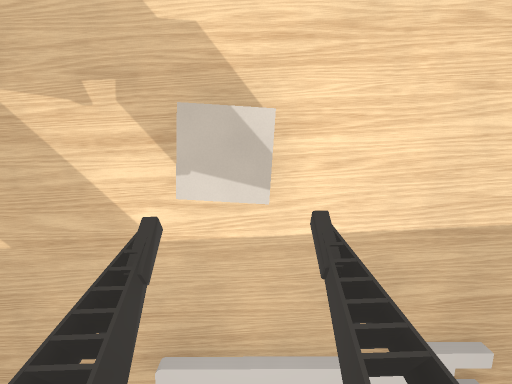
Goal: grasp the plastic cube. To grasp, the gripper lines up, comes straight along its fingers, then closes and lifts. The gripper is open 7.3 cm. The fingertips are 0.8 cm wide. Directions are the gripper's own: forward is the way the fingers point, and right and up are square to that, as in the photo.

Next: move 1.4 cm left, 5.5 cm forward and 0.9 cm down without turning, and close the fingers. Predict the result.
It's held firmly, and lifts cleanly.
